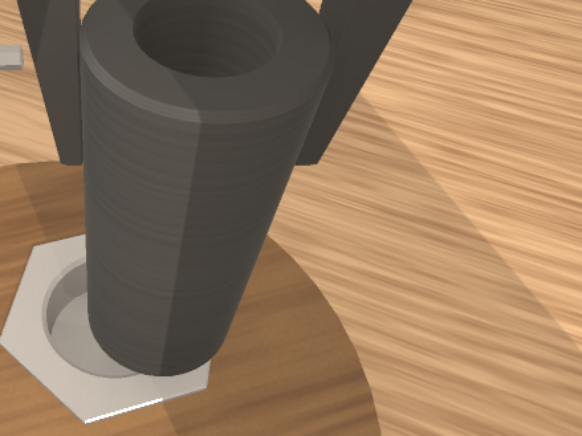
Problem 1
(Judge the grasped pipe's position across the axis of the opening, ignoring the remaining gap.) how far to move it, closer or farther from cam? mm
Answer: farther, 2.2 mm
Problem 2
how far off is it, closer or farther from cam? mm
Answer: closer, 2.2 mm
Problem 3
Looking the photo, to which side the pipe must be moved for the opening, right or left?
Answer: Left
